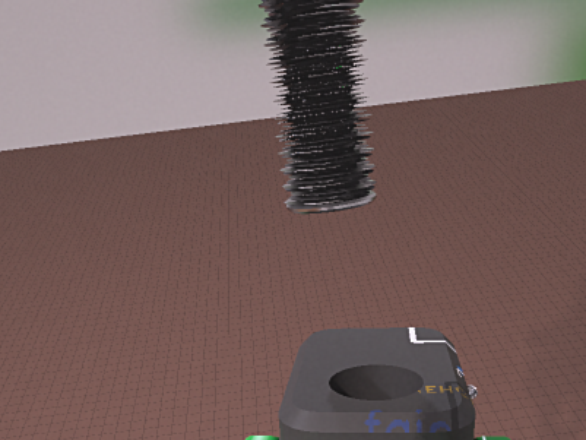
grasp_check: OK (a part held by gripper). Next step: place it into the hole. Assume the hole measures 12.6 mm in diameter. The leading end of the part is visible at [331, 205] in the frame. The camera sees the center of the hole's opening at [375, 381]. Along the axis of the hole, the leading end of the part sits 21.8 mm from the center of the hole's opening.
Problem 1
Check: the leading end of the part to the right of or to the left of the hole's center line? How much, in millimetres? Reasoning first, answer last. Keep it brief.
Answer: Tip at [331, 205], hole at [375, 381]
Gap along the axis ≈ 21.8 mm
Pushed straight in, it lands at [335, 365]
Its miss has a component of 39.8 px to the left
Scale that way ≈ 7.24 px/mm
Offset = 39.8 / 7.24 = 5.5 mm
=> left, 5.5 mm
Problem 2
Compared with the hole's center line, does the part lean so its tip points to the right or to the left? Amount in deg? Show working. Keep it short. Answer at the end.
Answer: Tip at [331, 205]
20 mm back along its center line: [312, 20]
If it were straight, that would be at [326, 19]
The difference has a component of 13.8 px to the left
At about 8.82 px/mm, that's 13.8 / 8.82 = 1.6 mm
Its back end leans asin(1.6 / 20) = 5° that way, so its tip points to the right
=> right, 5°
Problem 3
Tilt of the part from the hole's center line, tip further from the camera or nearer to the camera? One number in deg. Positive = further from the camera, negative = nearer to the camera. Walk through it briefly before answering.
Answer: Tip at [331, 205]
20 mm back along its center line: [312, 20]
If it were straight, that would be at [326, 19]
The difference has a component of 0.6 px nearer to the camera
At about 1.18 px/mm, that's 0.6 / 1.18 = 0.5 mm
Its back end leans asin(0.5 / 20) = 1° that way, so its tip points further from the camera
=> 1
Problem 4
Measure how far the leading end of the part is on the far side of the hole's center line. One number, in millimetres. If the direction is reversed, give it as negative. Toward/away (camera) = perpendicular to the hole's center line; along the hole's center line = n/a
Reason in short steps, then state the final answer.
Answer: Tip at [331, 205], hole at [375, 381]
Gap along the axis ≈ 21.8 mm
Pushed straight in, it lands at [335, 365]
Its miss has a component of 17.0 px further from the camera
Scale that way ≈ 2.64 px/mm
Offset = 17.0 / 2.64 = 6.4 mm
=> 6.4
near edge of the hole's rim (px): [377, 400]
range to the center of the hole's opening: 8.6 cm
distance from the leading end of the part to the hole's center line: 8.4 mm
